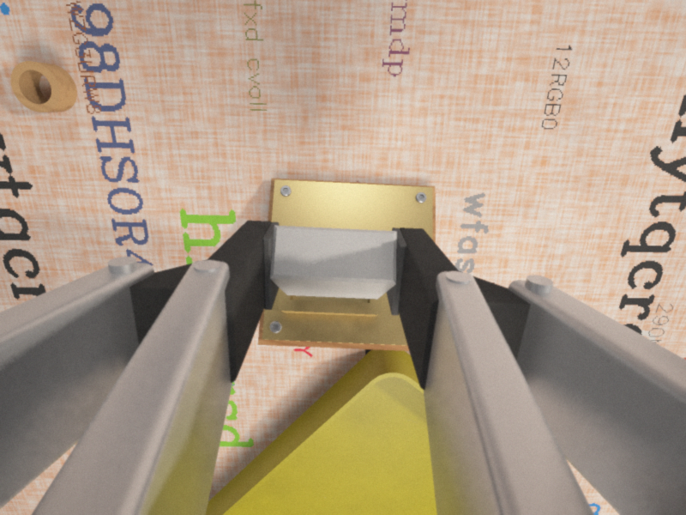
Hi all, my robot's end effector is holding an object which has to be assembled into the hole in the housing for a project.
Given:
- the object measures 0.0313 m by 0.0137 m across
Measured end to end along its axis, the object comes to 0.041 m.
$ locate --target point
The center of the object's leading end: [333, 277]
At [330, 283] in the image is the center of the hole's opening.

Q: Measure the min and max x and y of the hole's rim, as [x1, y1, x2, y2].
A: [289, 263, 371, 302]
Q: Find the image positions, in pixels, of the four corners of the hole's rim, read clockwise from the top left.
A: [292, 263], [371, 267], [370, 302], [289, 299]
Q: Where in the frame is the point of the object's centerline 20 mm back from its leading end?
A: [333, 268]
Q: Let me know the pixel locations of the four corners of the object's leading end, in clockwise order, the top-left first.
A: [292, 259], [375, 263], [374, 296], [290, 292]
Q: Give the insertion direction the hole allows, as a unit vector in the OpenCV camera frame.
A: [-0.03, 0.20, 0.98]
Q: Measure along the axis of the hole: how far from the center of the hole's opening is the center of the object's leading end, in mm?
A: Unclear from nearly end-on: about 6 to 23 mm. A look from the side would settle it.
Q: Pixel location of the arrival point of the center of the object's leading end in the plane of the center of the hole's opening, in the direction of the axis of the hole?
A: [333, 285]
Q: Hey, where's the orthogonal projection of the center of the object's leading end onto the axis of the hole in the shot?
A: [330, 275]
